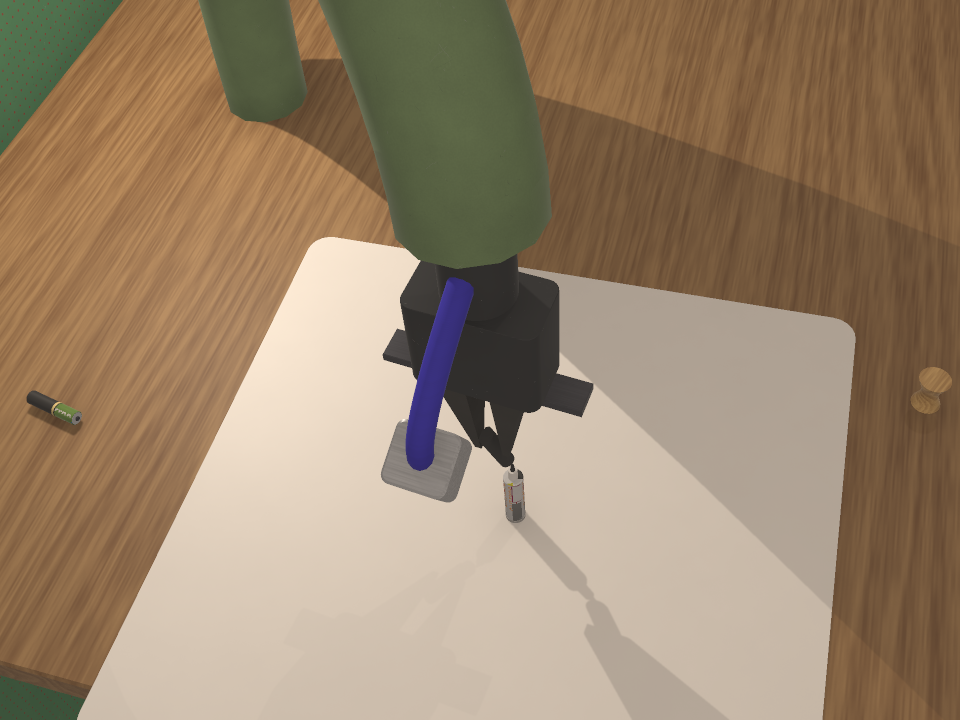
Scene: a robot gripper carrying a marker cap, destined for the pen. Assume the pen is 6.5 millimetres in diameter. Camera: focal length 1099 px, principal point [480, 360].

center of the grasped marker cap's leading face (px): [507, 460]
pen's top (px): [512, 465]
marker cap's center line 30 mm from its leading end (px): [486, 437]
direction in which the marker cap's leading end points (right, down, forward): [0.43, 0.53, 0.74]
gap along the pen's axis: 0.4 cm
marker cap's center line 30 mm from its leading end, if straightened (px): [505, 433]
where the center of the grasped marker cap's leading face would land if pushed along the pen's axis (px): [507, 463]

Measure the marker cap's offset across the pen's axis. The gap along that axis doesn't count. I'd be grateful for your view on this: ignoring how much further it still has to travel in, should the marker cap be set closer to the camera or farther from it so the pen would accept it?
closer

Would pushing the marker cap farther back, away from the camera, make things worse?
Yes

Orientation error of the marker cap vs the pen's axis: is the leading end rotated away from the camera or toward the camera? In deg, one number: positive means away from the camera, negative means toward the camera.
+1

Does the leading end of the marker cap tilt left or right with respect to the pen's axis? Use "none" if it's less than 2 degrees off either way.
right

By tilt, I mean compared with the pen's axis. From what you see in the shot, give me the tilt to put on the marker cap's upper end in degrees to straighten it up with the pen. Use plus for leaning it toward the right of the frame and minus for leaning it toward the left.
22°

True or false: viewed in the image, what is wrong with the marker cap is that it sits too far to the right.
False

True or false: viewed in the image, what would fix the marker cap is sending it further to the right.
True
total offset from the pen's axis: 0.3 cm
